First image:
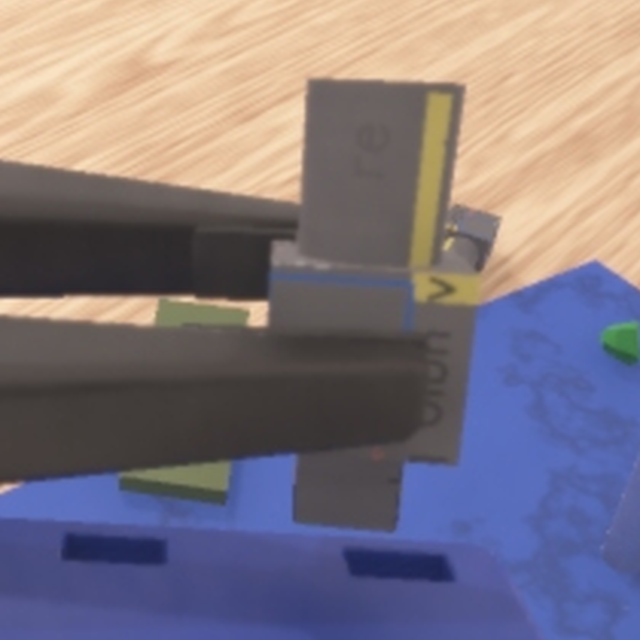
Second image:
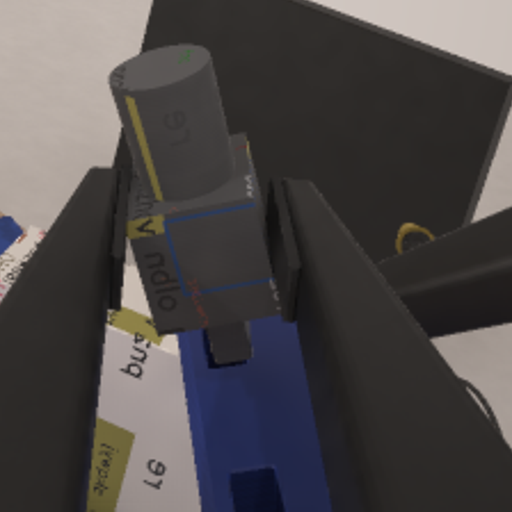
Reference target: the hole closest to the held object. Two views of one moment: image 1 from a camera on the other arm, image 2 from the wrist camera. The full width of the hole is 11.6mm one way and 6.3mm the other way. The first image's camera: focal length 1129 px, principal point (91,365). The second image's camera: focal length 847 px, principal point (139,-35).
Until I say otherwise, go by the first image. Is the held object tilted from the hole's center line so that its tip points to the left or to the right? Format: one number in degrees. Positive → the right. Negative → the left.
2
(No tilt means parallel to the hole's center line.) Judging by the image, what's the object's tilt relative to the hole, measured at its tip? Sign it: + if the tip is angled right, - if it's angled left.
2°
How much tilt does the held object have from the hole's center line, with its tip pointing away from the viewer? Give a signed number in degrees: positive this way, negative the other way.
-7
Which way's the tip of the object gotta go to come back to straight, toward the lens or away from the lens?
Away
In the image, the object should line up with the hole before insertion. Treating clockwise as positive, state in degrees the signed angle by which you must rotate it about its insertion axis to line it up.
-7°
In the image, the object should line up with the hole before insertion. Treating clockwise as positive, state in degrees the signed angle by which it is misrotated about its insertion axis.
+7°
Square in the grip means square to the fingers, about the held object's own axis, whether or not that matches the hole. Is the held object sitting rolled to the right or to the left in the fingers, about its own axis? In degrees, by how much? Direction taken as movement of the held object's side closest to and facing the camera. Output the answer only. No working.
2 degrees left
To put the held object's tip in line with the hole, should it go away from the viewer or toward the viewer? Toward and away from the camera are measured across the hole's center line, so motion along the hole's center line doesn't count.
Away
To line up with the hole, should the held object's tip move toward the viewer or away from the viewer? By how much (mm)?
2.8 mm away
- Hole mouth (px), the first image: (398,563)
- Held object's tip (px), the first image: (342,519)
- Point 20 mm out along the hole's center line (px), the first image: (422,397)
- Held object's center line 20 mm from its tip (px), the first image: (360,340)
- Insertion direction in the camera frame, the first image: [-0.03, 0.93, 0.35]
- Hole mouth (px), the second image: (223,341)
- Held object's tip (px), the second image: (233,337)
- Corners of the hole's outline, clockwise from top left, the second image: (200,321), (236,316), (247,362), (208,368)
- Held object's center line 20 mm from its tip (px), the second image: (202,226)
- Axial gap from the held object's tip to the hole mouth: 5.8 mm
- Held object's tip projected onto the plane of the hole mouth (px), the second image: (237,369)
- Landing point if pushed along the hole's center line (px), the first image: (337,565)
